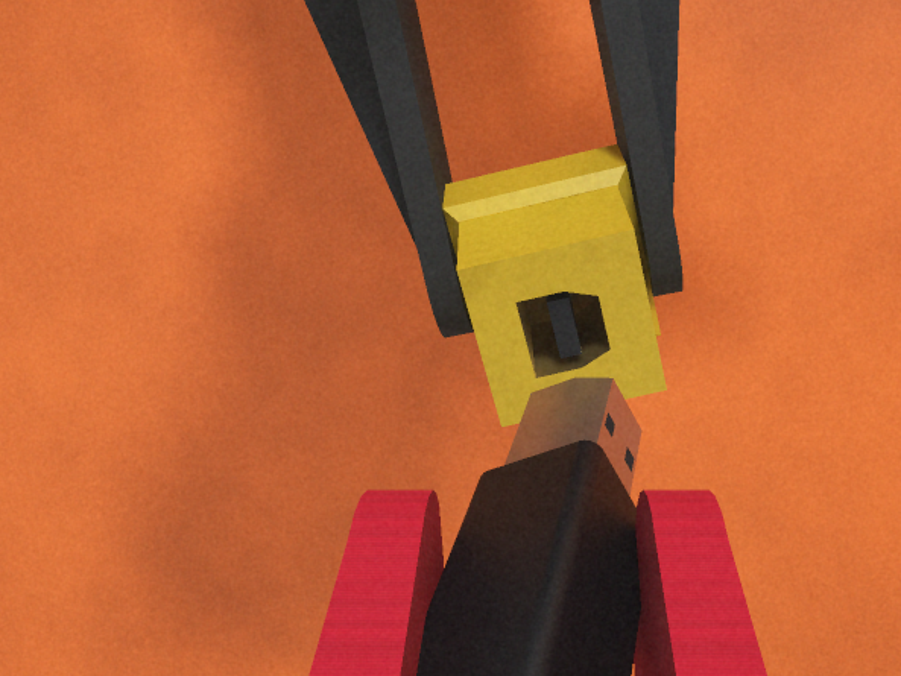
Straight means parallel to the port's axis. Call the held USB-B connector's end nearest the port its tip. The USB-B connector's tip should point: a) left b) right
a
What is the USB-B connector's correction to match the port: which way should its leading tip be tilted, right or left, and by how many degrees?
Left, 14 degrees
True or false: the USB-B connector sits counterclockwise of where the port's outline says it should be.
True.
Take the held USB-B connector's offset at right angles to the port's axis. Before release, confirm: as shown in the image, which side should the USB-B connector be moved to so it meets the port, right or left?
Left
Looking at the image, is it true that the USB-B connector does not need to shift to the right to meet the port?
Yes
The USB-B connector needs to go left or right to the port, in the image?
Left
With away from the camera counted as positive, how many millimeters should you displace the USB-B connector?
-1 mm
